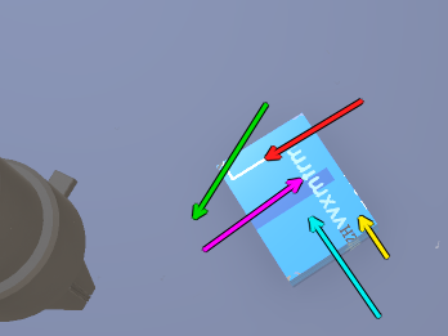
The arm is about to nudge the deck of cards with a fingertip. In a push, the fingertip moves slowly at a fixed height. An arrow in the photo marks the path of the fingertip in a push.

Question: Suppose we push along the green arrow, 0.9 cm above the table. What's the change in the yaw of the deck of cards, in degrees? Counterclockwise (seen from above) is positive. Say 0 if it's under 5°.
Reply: 20
